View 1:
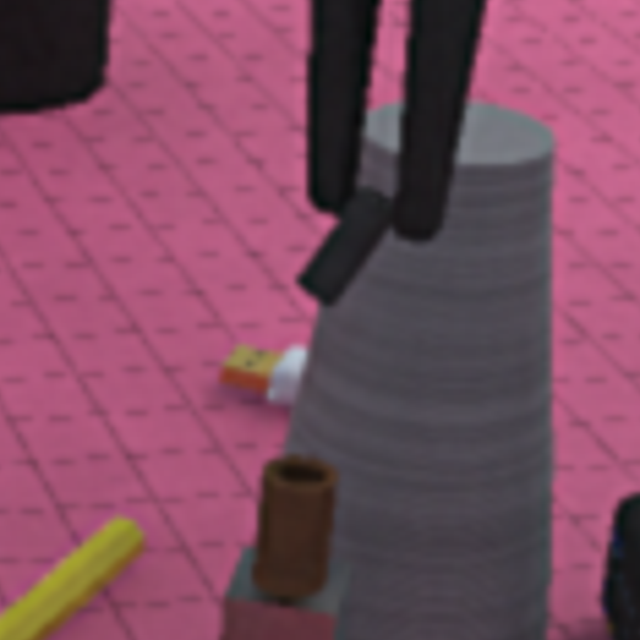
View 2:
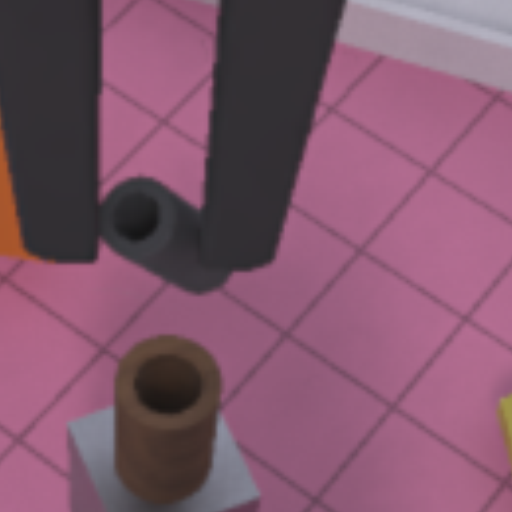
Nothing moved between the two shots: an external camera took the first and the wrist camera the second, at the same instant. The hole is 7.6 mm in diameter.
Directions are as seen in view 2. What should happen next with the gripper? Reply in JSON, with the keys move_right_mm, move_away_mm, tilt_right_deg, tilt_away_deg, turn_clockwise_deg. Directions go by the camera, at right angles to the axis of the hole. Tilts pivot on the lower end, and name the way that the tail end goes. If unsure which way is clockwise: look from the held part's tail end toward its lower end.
{"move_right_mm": -2.2, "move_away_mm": 2.3, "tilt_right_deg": 19, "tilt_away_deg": 23, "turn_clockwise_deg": 0}
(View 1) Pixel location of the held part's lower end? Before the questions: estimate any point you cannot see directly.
(314, 293)
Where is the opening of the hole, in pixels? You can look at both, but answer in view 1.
(300, 472)
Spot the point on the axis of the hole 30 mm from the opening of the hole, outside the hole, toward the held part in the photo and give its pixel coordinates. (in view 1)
(318, 296)
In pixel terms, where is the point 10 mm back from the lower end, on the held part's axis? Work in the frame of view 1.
(352, 240)
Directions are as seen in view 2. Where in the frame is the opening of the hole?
(168, 381)
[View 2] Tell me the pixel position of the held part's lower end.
(200, 257)
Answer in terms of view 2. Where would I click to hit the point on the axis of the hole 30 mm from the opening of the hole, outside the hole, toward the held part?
(179, 229)
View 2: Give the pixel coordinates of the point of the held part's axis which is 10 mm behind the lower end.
(166, 235)
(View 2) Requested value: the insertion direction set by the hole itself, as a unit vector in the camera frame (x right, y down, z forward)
[-0.03, 0.51, 0.86]
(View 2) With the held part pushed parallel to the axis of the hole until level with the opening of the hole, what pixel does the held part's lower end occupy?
(187, 401)
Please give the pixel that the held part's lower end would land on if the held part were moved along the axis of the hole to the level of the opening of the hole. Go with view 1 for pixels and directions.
(297, 462)
